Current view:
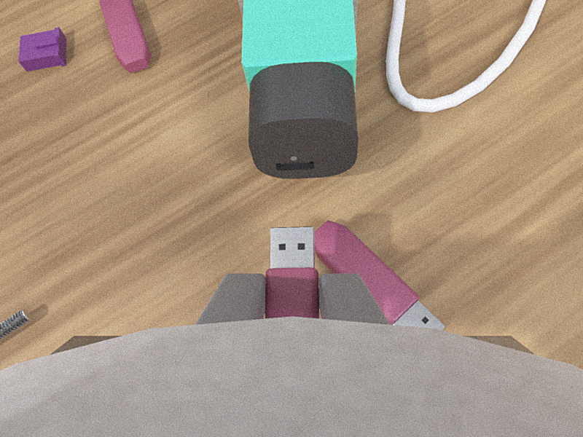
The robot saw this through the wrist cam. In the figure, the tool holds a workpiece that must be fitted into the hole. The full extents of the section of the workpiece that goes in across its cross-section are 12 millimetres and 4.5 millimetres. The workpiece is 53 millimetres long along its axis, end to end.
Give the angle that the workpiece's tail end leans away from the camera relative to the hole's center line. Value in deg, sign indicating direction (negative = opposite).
6

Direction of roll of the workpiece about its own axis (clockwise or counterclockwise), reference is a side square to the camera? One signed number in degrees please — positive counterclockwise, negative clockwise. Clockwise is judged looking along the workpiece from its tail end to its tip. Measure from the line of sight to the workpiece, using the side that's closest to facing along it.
6

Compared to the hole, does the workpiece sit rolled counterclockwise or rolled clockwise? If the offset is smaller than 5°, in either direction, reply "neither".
neither

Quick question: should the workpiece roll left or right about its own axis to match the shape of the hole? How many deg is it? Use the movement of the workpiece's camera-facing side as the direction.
1° right

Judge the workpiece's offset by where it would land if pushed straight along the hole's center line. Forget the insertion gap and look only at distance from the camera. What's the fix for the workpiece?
Move it away from the camera.

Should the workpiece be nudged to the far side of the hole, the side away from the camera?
Yes

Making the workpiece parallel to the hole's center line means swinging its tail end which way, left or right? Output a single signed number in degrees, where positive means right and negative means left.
1

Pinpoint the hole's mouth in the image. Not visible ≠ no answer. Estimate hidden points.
(295, 166)

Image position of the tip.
(292, 229)

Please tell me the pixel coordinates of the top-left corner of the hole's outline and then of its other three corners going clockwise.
(275, 163), (313, 161), (314, 169), (276, 171)

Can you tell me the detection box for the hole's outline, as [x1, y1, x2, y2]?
[275, 161, 314, 171]

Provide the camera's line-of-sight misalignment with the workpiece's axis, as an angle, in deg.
73

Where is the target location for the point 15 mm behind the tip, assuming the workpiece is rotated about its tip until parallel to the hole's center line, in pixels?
(293, 280)

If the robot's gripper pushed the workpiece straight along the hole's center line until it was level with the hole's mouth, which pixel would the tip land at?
(291, 138)
